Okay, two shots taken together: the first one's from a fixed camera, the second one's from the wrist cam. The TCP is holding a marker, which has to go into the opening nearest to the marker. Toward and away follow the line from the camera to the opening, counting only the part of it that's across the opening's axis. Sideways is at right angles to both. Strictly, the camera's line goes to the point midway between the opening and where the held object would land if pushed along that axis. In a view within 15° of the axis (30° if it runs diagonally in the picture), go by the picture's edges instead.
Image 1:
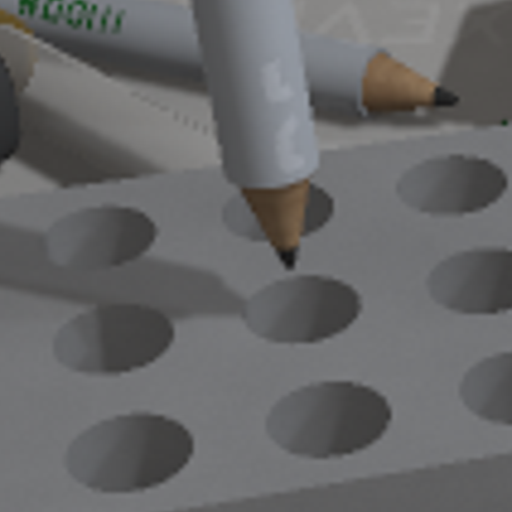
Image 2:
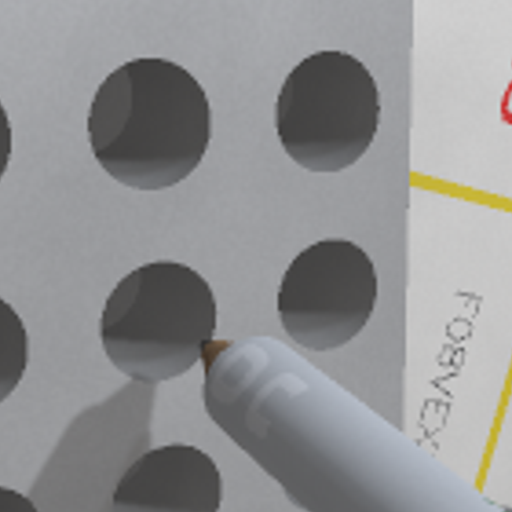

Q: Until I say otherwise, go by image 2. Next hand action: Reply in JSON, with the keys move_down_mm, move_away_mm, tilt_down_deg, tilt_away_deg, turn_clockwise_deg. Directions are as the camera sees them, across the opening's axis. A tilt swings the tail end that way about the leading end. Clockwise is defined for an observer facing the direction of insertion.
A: {"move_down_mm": 0.4, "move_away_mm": -2.1, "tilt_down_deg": -5, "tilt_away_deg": 3, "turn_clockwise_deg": 0}
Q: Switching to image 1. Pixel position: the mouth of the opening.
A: (301,309)
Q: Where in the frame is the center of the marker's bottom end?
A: (290,267)
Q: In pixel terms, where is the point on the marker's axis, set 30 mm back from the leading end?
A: (253,68)
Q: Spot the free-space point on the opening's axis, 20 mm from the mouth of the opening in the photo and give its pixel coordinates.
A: (285,188)
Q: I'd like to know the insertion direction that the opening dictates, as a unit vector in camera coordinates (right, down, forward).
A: [-0.01, 0.78, 0.62]
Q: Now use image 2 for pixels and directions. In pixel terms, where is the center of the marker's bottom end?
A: (204,344)
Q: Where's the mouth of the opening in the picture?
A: (160,322)
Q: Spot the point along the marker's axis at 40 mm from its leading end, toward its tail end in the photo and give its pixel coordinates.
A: (345,464)
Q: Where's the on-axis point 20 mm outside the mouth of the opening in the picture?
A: (233,366)
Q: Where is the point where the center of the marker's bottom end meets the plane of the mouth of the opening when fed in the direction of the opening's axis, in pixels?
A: (173,326)
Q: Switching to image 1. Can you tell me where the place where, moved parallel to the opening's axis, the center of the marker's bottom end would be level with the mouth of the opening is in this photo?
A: (297,318)
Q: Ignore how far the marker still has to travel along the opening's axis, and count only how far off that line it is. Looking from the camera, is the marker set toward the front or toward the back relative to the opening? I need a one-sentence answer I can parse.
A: It is set toward the front.
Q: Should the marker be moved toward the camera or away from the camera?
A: away from the camera
